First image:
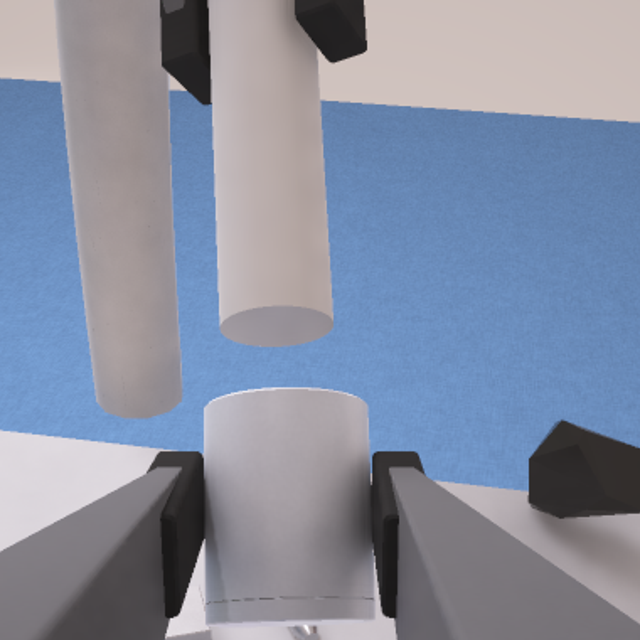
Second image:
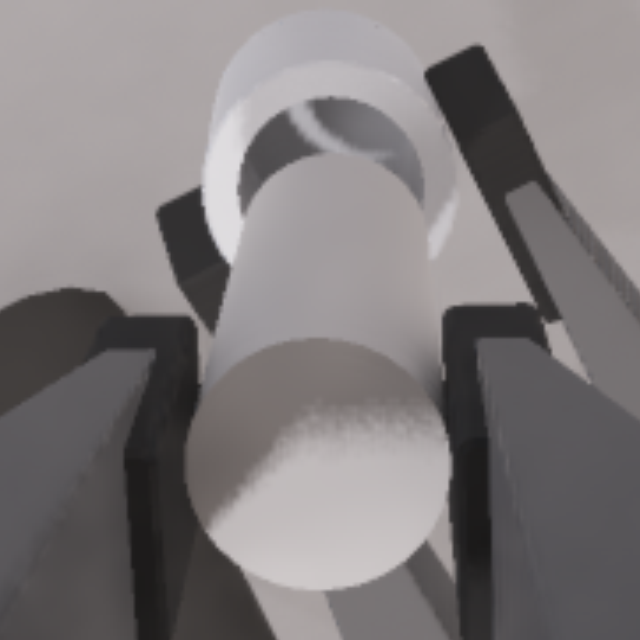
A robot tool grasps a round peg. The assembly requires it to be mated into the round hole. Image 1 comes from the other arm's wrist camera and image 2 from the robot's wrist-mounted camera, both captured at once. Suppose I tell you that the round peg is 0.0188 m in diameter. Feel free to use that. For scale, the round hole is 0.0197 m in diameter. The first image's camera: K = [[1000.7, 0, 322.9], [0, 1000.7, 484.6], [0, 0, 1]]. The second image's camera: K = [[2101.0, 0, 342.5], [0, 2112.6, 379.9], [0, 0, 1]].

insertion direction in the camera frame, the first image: [0.03, 0.99, -0.17]
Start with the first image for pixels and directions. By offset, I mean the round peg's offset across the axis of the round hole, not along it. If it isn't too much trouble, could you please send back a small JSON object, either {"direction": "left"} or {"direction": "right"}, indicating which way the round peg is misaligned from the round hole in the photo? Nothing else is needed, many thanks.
{"direction": "left"}
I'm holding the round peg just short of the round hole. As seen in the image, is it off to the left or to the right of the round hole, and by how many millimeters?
To the left, 1.2 mm
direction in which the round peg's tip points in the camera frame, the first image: [0.05, 0.98, -0.20]
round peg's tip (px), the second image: (334, 246)
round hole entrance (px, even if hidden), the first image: (285, 408)
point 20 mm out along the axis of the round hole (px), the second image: (334, 238)
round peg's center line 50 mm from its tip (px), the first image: (264, 56)
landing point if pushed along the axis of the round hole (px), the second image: (331, 213)
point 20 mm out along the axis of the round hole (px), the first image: (283, 292)
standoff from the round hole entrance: 13.1 mm
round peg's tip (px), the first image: (277, 327)
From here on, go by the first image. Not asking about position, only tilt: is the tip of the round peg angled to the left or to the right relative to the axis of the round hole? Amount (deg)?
right, 1°
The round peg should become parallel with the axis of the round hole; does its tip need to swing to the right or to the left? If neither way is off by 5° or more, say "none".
none
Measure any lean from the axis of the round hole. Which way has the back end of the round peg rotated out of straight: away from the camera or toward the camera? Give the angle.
Away from the camera, 2°
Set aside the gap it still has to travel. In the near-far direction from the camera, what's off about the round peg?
It's too near the camera.
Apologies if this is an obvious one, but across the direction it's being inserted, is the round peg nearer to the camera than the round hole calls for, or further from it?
nearer
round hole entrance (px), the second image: (330, 189)
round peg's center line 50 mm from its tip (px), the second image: (322, 402)
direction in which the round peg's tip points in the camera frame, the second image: [0.01, -0.30, 0.95]
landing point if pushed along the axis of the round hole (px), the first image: (278, 404)
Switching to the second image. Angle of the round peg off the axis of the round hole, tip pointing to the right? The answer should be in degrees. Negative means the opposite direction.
2
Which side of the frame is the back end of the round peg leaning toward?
Left
